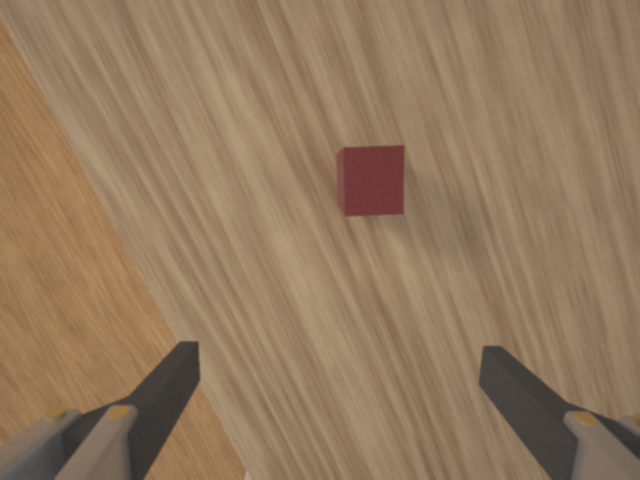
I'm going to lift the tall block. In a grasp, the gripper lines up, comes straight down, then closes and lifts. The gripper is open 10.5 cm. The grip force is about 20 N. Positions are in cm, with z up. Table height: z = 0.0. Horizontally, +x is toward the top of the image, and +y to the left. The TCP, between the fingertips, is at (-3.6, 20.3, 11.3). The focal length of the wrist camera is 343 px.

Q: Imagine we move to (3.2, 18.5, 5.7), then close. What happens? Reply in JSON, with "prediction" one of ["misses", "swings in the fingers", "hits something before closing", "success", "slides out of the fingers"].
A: {"prediction": "success"}
